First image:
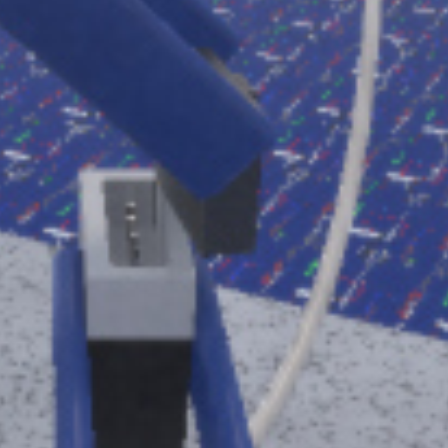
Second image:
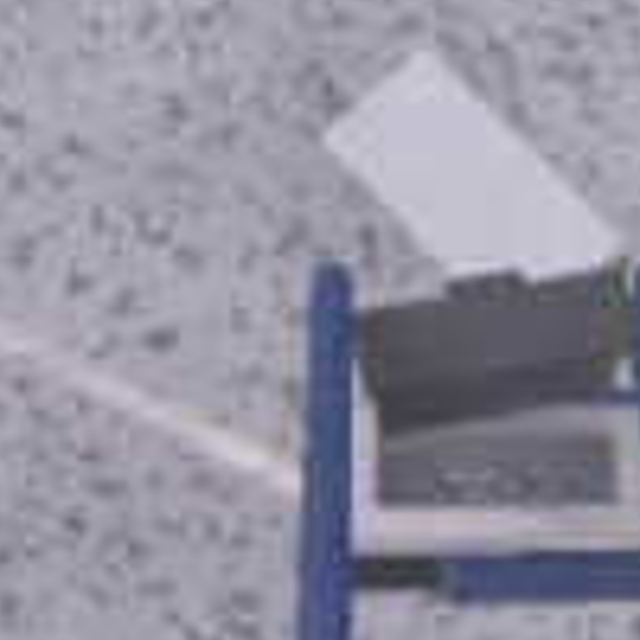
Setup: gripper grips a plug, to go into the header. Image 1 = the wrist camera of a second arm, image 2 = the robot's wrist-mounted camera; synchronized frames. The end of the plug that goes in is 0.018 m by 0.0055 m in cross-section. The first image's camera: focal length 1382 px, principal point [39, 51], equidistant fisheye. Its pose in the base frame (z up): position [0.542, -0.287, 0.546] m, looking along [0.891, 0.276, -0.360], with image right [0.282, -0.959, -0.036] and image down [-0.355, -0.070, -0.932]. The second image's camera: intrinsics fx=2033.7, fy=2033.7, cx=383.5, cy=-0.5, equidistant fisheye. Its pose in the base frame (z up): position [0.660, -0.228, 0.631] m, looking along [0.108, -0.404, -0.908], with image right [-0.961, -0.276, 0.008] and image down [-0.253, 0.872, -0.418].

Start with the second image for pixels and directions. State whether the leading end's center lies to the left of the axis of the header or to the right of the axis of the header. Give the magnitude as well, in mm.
Left, 2.2 mm
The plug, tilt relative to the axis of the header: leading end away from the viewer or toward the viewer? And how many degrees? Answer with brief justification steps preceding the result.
If it were straight, the plug would be seen about 16° from end-on
It's seen about 16° from end-on
Its tail end leans 16 - 16 = 0°
Answer: 0 degrees
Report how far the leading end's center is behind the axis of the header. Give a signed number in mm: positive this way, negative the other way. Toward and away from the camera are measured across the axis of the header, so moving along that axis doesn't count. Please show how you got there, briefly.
The second image: leading end at [486, 383], header at [496, 471]
The first image: leading end at [202, 214], header at [134, 220]
Let g be the gap along the axis, d the offset away from the second image's camera, and s the offset to the right in the second image
s ≈ -2.2 mm
In the second image it looks 6.2 mm out along the axis: 0.24 g + 0.97 d + 0.03 s = 6.2
In the first image it looks 0.8 mm out along the axis: 0.88 g - 0.08 d - 0.47 s = 0.8
Solving: g = 0.3 mm, d = 6.4 mm
Answer: +6.4
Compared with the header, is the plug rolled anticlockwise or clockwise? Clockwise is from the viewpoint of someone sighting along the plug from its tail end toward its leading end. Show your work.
Across its leading end, its midline runs from [369, 404] to [602, 362]
Matched to the header, that would run from [367, 385] to [605, 381]
So it's rolled about 10° anticlockwise
Answer: Anticlockwise
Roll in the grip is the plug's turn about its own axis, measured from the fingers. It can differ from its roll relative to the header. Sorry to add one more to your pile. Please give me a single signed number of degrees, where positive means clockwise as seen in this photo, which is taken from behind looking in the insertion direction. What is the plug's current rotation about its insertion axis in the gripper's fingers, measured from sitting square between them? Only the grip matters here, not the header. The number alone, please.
-10
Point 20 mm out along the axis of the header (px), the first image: [140, 31]
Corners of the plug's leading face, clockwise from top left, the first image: [153, 178], [203, 173], [256, 254], [200, 259]
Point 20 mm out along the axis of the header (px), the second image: [515, 400]
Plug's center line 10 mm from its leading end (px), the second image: [492, 345]
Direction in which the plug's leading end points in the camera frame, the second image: [0.00, 0.45, 0.89]
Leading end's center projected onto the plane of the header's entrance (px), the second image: [486, 384]
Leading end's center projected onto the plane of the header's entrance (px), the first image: [202, 216]
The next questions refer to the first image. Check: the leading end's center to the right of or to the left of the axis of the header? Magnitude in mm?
Right, 6.7 mm
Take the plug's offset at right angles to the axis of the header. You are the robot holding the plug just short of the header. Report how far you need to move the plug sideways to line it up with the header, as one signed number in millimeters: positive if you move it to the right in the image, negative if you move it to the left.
-6.7 mm
